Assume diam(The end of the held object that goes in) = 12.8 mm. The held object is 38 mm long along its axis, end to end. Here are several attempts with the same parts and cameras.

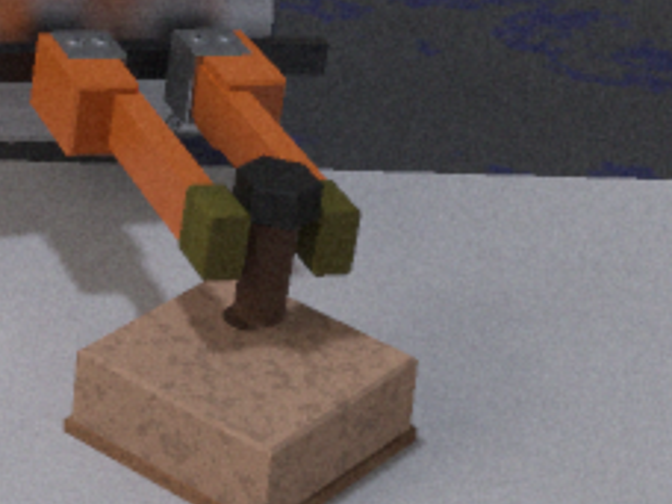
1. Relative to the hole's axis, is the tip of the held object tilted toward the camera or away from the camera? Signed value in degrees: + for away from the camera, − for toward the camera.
-1
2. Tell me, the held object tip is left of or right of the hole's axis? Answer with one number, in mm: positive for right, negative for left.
+2
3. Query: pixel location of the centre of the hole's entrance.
(249, 317)

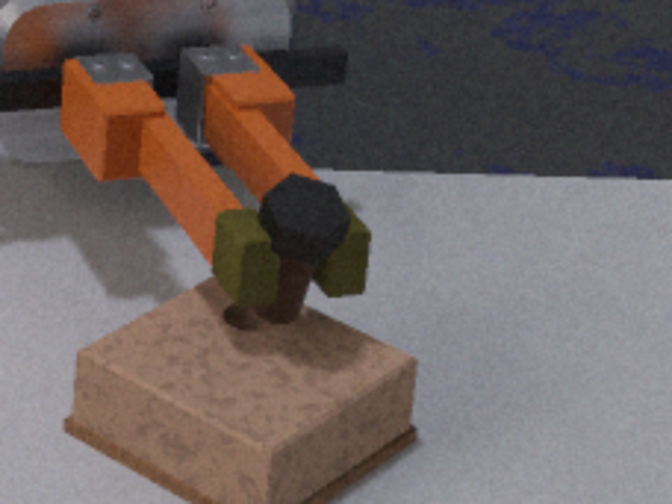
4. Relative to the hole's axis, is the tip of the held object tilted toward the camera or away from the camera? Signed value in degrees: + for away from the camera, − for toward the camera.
+20
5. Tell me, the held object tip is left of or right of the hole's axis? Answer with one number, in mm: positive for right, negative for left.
+6
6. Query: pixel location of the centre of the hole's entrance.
(249, 317)

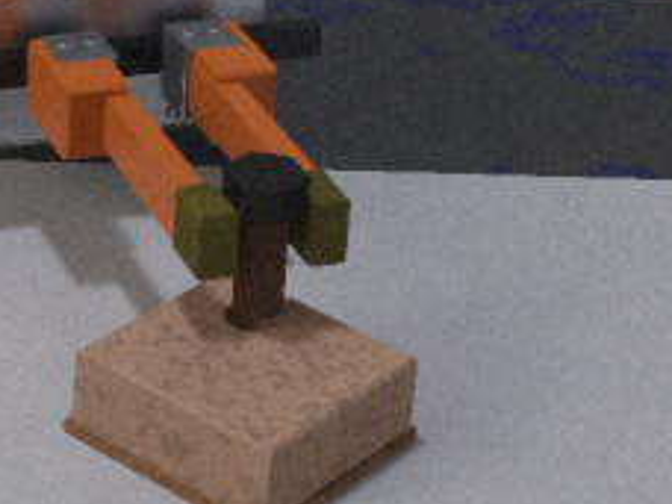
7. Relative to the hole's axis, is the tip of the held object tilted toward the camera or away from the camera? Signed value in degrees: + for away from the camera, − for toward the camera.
+1
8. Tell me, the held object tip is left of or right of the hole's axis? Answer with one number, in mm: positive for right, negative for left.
+2
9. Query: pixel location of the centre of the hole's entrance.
(249, 317)
